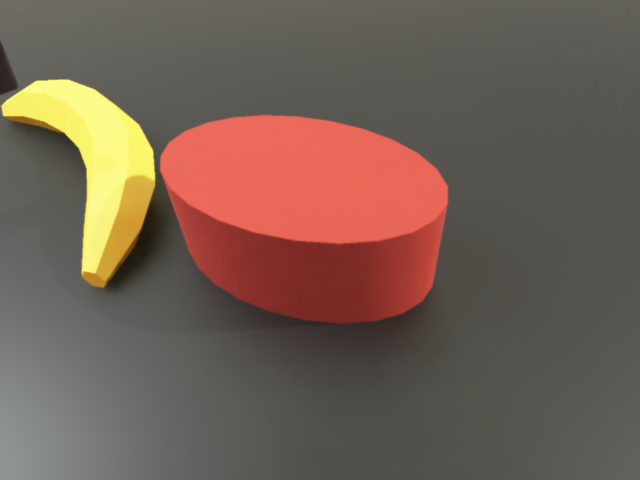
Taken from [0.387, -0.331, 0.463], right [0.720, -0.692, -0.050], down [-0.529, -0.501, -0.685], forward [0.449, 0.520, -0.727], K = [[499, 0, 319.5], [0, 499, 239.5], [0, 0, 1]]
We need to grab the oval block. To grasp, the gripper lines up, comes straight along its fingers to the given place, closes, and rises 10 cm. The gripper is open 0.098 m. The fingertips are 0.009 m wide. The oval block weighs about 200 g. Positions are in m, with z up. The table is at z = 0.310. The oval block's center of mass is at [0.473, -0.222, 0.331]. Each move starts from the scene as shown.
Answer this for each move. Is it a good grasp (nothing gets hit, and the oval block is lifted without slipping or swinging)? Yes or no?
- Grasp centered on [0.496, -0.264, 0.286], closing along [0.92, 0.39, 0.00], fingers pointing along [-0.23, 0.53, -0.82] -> No
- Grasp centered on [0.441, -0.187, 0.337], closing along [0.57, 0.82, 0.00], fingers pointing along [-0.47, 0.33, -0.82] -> No
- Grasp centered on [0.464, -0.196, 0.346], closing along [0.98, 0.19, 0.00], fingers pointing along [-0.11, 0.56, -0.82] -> Yes
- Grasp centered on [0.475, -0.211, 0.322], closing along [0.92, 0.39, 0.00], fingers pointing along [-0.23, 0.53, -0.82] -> Yes
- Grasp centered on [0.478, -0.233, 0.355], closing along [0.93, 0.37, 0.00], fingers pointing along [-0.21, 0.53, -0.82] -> No
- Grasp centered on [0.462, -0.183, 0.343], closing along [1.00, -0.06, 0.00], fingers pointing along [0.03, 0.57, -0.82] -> No
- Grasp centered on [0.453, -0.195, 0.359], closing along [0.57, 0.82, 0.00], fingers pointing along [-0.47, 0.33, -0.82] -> No
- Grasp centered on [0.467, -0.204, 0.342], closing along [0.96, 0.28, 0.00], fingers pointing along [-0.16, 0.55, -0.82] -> Yes
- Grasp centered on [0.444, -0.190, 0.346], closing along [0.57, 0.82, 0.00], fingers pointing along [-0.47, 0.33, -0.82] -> No
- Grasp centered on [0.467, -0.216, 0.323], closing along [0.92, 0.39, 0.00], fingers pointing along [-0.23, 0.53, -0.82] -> Yes
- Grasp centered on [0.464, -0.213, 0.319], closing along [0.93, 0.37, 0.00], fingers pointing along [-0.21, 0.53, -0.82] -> Yes
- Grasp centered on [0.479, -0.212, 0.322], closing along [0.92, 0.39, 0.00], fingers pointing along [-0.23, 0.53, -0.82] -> Yes
